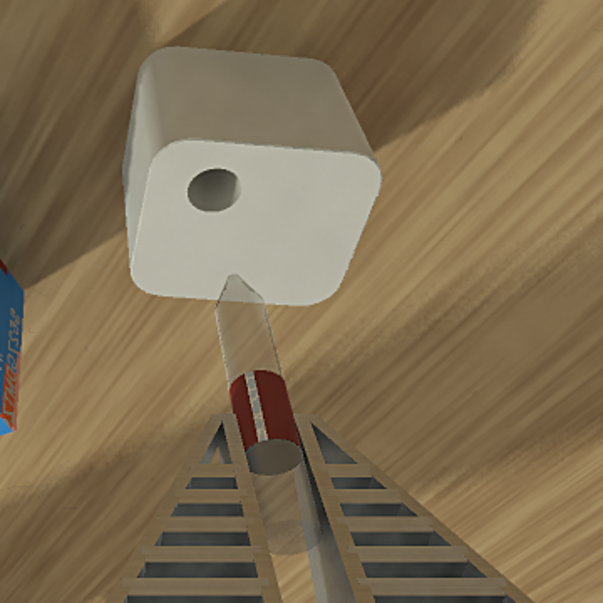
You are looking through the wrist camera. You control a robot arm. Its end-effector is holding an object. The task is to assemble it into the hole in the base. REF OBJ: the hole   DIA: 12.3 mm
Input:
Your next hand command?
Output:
It's lined up and straight, so guide it straight in.
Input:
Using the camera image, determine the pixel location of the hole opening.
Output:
(214, 190)
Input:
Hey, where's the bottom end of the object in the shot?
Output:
(233, 278)
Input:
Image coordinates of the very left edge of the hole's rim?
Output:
(187, 196)
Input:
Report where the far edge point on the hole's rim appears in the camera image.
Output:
(218, 211)
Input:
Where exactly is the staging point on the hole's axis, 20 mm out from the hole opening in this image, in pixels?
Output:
(226, 247)
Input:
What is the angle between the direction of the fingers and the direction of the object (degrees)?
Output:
0°
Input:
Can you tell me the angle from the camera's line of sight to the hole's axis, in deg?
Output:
37°
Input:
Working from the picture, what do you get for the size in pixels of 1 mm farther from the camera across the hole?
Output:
3.5
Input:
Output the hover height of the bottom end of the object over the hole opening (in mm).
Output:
29.4 mm
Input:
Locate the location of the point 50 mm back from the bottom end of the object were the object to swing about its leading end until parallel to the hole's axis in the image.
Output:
(280, 495)
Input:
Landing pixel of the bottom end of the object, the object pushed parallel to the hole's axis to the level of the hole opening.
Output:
(214, 190)
